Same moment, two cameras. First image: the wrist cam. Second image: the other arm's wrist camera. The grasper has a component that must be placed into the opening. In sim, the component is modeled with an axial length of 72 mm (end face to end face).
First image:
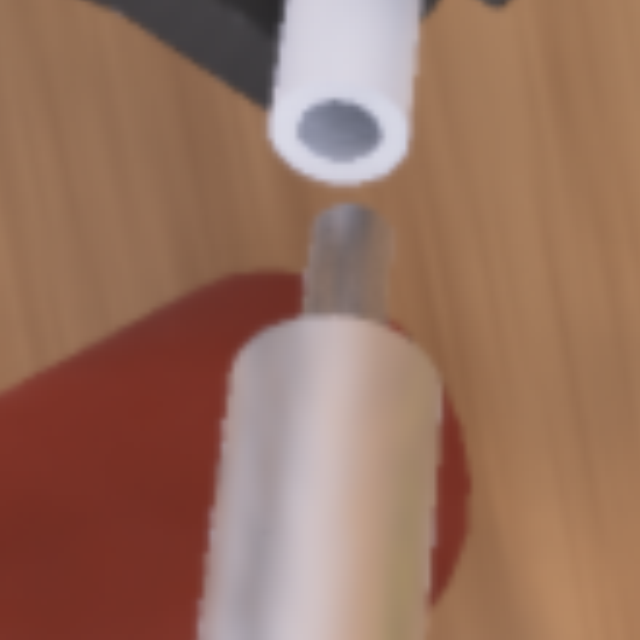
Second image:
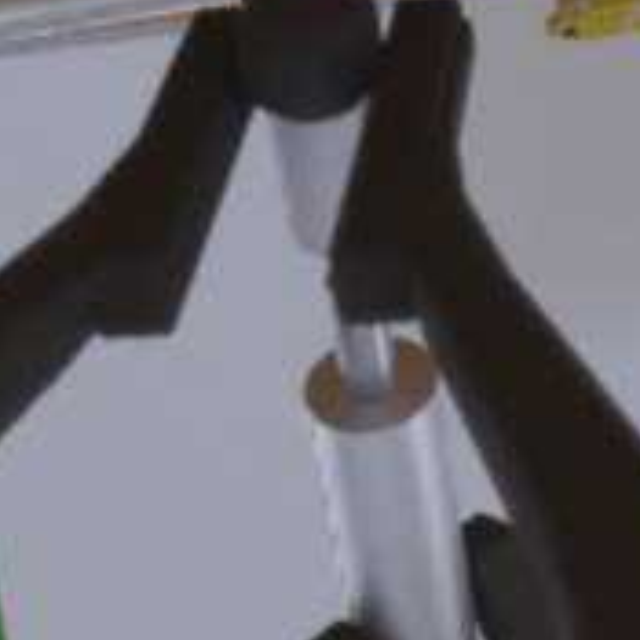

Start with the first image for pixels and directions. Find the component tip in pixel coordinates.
(352, 232)
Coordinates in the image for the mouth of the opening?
(339, 132)
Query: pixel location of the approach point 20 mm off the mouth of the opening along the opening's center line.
(314, 354)
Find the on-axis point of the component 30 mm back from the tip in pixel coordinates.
(316, 595)
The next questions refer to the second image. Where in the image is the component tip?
(352, 275)
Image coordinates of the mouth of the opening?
(340, 222)
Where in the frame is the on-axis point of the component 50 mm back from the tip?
(414, 630)
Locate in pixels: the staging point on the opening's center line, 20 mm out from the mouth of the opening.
(367, 385)
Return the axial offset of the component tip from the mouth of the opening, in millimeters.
8.0 mm
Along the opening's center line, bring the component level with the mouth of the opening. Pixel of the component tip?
(341, 208)
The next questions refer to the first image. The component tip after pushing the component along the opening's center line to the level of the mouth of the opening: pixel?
(361, 147)
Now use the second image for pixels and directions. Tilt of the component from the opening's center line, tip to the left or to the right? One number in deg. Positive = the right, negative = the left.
0
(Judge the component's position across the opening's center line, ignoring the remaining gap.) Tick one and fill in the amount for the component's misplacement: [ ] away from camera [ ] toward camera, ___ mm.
Away from camera, 1.8 mm
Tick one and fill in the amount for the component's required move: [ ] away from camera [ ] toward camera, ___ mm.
Toward camera, 1.8 mm
